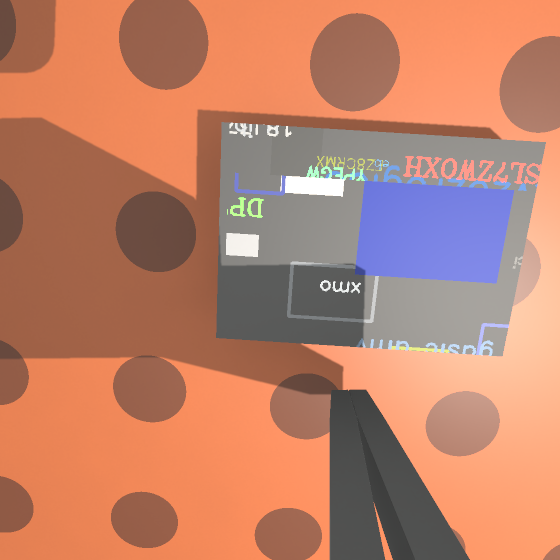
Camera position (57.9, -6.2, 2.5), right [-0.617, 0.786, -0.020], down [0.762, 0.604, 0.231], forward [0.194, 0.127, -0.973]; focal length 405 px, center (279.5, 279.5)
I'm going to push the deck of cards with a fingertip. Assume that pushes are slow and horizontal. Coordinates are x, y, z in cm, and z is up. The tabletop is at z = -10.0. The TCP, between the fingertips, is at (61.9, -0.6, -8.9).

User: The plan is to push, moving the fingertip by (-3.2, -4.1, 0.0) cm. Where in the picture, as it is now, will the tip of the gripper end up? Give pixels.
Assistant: (312, 242)

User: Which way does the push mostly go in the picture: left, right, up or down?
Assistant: up

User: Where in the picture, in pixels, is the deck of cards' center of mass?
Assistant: (364, 242)

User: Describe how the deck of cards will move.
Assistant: It slides, and turns clockwise by about 25° (seen from above).
